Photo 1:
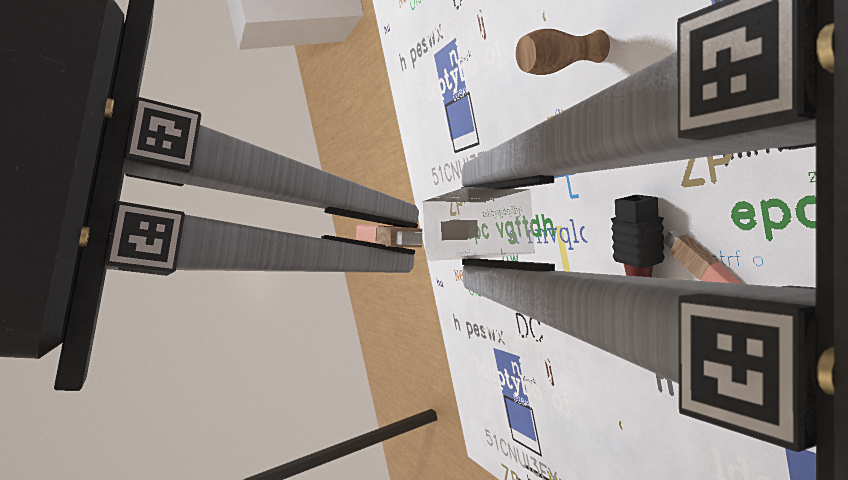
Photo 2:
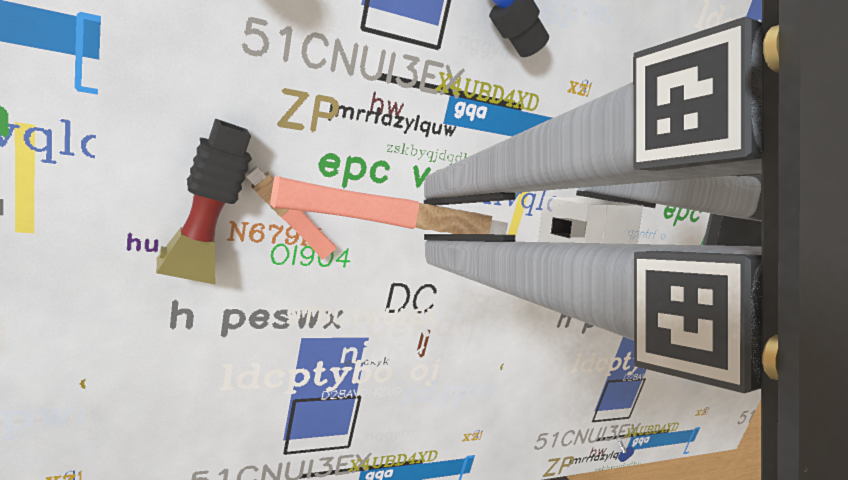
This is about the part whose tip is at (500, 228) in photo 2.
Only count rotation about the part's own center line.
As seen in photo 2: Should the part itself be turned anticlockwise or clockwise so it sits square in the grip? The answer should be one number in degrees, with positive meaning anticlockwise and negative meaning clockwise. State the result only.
+7

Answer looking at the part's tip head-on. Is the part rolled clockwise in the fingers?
no
